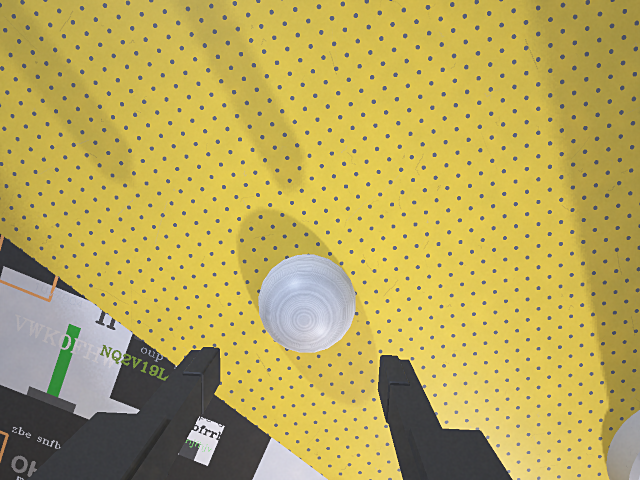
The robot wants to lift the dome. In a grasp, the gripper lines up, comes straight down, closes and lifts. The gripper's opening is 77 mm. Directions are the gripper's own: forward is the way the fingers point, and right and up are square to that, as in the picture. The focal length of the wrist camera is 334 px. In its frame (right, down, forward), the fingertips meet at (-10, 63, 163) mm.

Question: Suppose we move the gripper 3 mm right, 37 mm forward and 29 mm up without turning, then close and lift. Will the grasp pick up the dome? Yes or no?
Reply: No

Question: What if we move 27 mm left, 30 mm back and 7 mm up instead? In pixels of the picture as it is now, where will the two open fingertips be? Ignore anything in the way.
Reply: (131, 383) and (324, 392)

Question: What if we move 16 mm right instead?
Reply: (252, 367) and (410, 374)
